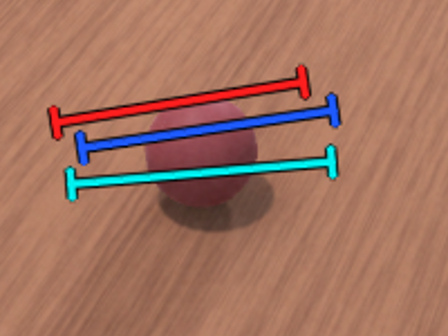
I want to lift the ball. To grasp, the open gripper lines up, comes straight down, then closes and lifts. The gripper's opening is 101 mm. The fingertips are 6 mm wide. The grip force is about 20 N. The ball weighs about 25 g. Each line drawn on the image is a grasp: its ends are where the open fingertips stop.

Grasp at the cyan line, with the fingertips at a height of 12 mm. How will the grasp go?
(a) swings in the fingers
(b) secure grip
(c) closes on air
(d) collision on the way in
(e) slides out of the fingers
b
